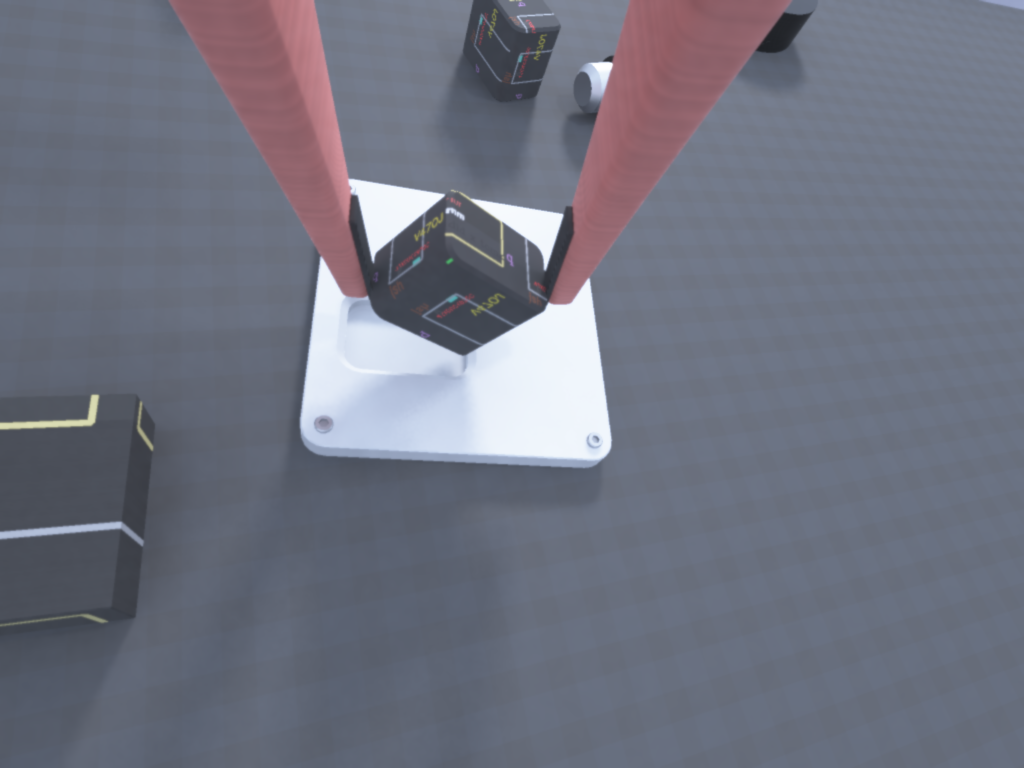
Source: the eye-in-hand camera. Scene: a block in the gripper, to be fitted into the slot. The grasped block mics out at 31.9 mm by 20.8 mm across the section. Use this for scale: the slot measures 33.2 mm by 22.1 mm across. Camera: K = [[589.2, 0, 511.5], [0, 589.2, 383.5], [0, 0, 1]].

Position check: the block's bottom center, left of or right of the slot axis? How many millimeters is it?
Right, 1.6 mm

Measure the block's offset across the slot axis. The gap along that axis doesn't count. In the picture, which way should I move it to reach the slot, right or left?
left

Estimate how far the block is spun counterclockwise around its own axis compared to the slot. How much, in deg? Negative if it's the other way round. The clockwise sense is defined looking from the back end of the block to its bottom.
-1.2

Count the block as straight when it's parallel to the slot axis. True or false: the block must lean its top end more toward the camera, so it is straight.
True

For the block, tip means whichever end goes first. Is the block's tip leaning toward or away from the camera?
It's leaning toward the camera.

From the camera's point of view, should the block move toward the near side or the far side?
Toward the near side.

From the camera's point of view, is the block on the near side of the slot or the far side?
The far side.

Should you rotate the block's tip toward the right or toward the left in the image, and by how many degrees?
Toward the right, 29.9°

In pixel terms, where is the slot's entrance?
x=409, y=334

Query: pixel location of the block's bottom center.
x=422, y=305

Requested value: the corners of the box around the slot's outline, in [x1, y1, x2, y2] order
[342, 293, 469, 374]

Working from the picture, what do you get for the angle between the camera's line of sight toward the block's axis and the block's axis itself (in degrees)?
49.0 deg

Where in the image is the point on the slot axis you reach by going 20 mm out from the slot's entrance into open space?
x=419, y=290

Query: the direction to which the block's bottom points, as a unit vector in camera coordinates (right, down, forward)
[-0.72, 0.34, 0.61]

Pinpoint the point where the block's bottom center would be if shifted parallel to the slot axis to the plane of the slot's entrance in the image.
x=416, y=329

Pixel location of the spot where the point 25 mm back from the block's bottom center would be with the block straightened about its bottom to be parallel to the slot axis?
x=438, y=242
